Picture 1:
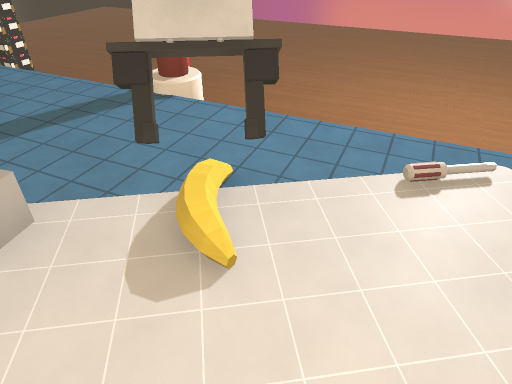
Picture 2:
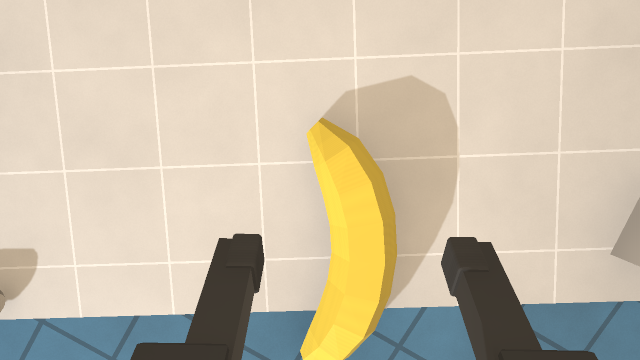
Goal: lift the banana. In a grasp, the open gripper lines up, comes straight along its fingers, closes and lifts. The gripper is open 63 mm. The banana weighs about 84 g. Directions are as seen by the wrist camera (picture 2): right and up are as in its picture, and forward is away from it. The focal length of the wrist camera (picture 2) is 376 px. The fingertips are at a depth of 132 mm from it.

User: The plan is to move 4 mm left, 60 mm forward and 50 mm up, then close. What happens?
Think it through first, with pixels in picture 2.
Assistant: Open fingertips: (274, 127) and (397, 129)
Their height above the table: 18 mm
Way in: clear.
The fingers overlap it by 9 mm from their tips.
They meet a corner or a slope.
That's too steep for friction to hold.
Answer: It slips out as the fingers close.
